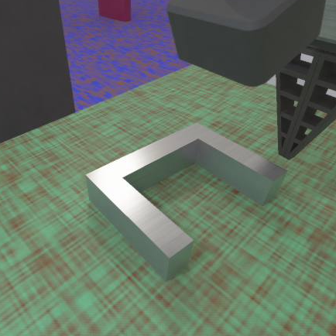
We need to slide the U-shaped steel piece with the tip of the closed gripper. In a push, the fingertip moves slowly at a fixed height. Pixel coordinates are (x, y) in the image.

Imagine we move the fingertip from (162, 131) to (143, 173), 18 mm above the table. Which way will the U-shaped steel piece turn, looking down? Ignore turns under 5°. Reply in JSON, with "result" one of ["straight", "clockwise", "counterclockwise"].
{"result": "counterclockwise"}
